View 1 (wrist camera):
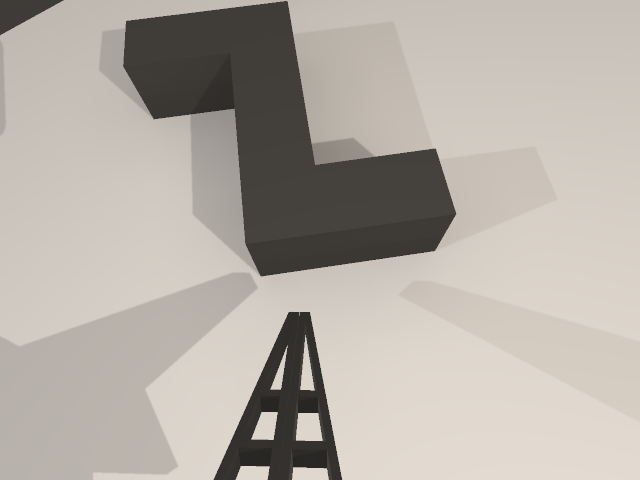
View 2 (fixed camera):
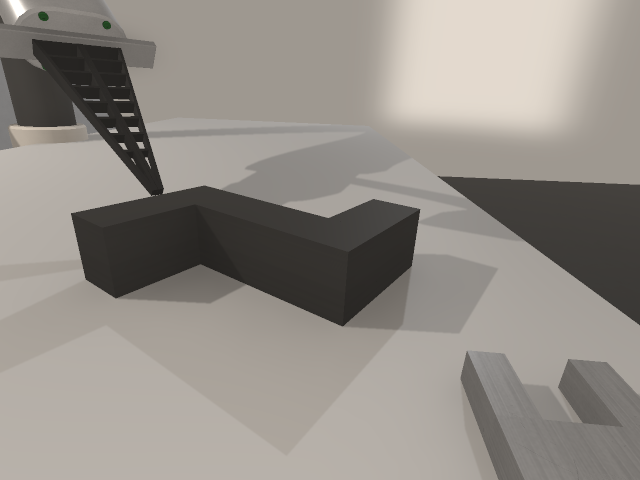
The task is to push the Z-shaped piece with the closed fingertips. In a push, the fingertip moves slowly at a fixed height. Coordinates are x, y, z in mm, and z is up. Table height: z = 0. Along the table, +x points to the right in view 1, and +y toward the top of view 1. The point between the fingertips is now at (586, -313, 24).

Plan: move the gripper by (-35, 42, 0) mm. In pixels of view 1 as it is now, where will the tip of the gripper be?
(197, 194)

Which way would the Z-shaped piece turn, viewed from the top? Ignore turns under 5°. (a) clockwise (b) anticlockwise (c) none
a

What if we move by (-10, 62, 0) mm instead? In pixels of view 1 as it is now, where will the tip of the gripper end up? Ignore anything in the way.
(274, 145)
